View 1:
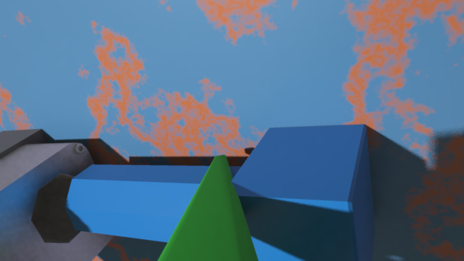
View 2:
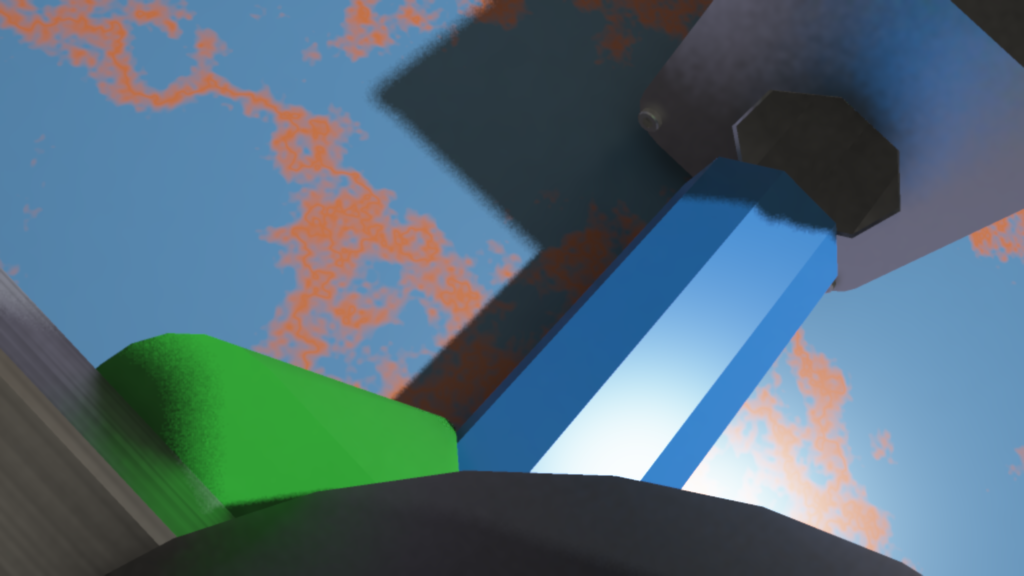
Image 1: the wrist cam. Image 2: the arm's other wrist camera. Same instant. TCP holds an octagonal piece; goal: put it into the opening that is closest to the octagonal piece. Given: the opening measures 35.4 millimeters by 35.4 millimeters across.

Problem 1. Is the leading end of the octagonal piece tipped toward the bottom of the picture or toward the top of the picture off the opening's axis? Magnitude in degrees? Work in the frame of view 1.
0°
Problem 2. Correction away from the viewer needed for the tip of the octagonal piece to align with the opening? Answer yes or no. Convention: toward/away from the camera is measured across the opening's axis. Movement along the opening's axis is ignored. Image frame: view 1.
No
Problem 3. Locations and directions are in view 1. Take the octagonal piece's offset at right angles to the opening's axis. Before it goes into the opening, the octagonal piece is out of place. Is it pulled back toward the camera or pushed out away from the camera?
Pushed out
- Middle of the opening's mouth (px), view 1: (64,208)
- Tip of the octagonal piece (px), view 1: (94,198)
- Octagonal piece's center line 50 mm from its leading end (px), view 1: (167,204)
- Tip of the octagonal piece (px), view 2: (758,228)
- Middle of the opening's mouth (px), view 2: (812,166)
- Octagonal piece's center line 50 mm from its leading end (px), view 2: (624,390)
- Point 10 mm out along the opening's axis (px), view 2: (789,194)
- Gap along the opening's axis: 15 mm
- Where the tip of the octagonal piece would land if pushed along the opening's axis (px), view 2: (792,186)
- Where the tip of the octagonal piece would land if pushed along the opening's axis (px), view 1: (75,197)
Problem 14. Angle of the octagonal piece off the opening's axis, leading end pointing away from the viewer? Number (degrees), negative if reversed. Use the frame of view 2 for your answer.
0
